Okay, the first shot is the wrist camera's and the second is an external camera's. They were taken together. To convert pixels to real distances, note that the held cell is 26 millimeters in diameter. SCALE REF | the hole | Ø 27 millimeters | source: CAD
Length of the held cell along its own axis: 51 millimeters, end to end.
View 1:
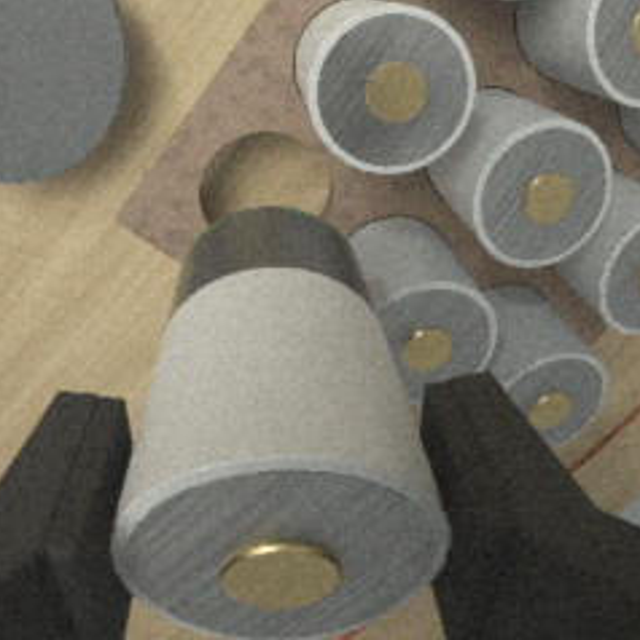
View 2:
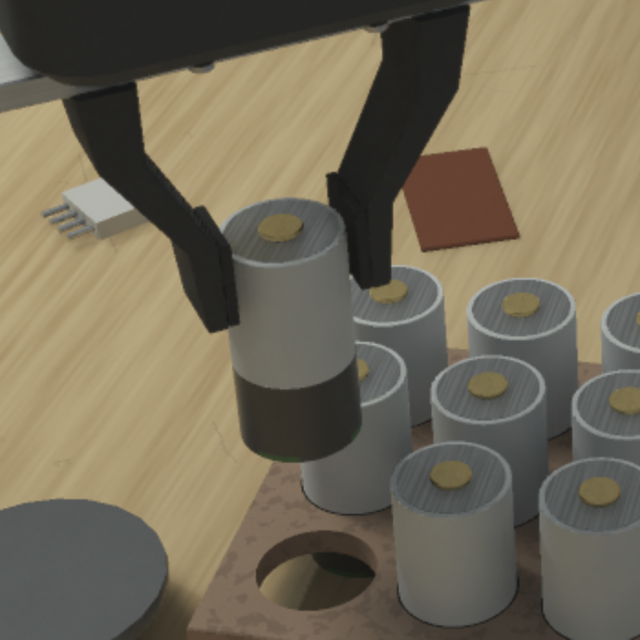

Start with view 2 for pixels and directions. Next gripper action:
It's lined up and straight, so push it straight in.
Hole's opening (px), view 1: x=266, y=195
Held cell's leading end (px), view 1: x=270, y=288
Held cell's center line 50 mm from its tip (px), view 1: x=281, y=569
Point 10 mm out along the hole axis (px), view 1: x=267, y=213
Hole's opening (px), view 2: x=316, y=569
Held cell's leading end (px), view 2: x=301, y=426
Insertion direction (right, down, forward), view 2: [0.00, 0.86, 0.51]
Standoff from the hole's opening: 40.2 mm
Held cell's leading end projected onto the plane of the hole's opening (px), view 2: x=316, y=569
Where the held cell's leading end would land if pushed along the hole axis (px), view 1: x=266, y=196
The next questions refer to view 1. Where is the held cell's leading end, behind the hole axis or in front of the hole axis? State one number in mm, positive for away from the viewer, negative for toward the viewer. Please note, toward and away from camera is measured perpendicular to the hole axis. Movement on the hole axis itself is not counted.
0.1
